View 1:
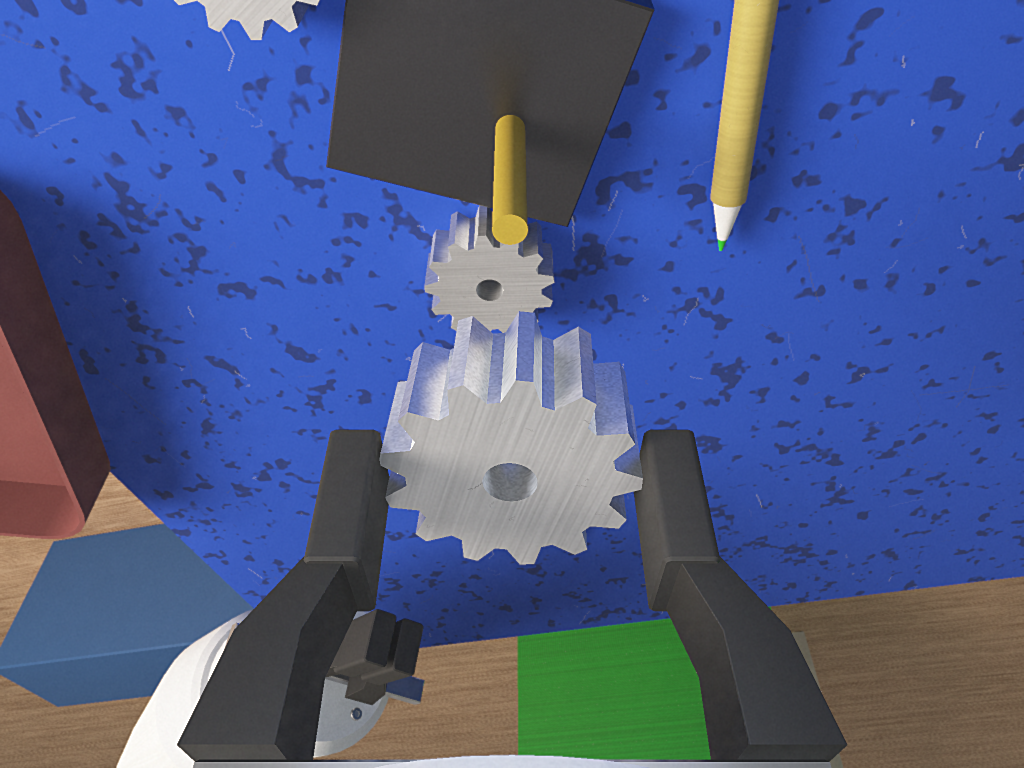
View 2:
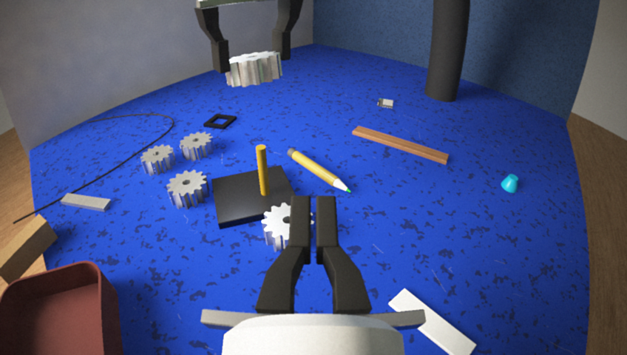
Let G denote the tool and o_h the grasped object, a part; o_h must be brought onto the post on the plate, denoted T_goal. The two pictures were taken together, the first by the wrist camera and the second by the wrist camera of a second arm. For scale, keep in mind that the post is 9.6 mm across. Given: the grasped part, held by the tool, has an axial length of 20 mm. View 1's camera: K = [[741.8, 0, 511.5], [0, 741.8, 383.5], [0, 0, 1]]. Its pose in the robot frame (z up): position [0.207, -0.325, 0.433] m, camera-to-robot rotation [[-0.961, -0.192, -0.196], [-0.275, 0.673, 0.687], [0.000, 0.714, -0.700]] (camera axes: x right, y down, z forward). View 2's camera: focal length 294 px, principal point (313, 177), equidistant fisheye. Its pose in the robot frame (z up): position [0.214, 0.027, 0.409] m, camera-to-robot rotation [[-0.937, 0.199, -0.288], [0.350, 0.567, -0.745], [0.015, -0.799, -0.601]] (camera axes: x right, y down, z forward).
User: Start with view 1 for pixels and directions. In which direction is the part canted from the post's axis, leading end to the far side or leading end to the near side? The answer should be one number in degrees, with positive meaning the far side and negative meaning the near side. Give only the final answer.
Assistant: 7
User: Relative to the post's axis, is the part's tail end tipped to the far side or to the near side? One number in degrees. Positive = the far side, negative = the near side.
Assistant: -7
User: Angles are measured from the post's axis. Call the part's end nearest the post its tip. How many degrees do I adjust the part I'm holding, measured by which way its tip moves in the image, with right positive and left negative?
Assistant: -2°
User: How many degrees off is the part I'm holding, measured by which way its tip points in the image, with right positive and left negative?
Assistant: 2°
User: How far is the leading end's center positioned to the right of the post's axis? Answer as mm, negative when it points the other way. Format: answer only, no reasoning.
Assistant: 1
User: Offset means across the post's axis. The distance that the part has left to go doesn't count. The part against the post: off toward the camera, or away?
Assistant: toward the camera
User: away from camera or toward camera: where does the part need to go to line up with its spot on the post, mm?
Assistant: away from camera, 2 mm
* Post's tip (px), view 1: (510, 229)
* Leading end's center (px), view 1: (513, 409)
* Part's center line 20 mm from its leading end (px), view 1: (510, 481)
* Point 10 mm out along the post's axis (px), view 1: (509, 251)
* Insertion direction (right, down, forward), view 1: [0.00, -0.71, 0.70]
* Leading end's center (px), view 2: (254, 79)
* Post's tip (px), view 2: (260, 147)
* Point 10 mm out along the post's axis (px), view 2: (259, 138)
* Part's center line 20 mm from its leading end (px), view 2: (251, 56)
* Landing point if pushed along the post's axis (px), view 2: (260, 145)
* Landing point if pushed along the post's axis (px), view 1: (513, 222)
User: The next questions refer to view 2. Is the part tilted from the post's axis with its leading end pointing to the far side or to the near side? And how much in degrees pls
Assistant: Near side, 5°
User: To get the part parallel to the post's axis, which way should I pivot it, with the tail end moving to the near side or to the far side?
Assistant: Near side
